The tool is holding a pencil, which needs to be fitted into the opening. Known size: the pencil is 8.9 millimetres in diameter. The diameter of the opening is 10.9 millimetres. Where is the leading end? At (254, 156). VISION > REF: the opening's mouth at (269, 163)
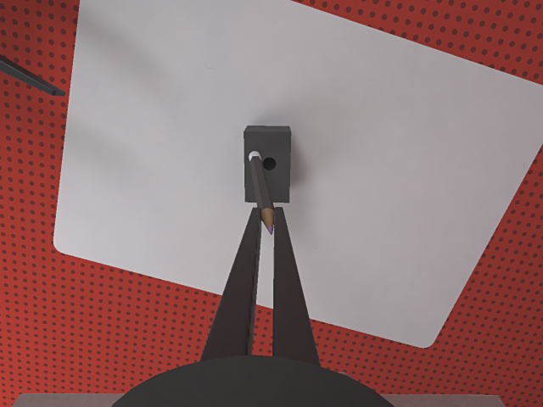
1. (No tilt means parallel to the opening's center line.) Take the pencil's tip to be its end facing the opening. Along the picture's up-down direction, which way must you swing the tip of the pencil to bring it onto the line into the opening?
Downward
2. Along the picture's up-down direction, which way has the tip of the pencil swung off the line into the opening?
Upward
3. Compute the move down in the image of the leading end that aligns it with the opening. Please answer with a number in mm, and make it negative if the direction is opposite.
7
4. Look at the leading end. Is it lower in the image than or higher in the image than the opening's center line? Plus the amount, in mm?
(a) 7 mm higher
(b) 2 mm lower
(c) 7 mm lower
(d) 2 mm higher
a
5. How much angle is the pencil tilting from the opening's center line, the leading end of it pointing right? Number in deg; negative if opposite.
-6
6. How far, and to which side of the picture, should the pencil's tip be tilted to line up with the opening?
6° to the right
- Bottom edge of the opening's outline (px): (269, 170)
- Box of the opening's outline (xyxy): [262, 157, 275, 170]
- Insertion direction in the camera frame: [0.01, -0.32, 0.95]
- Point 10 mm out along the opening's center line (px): (269, 166)
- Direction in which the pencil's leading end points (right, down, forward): [-0.10, -0.38, 0.92]
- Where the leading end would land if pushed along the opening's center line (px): (255, 154)
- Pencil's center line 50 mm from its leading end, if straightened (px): (250, 171)
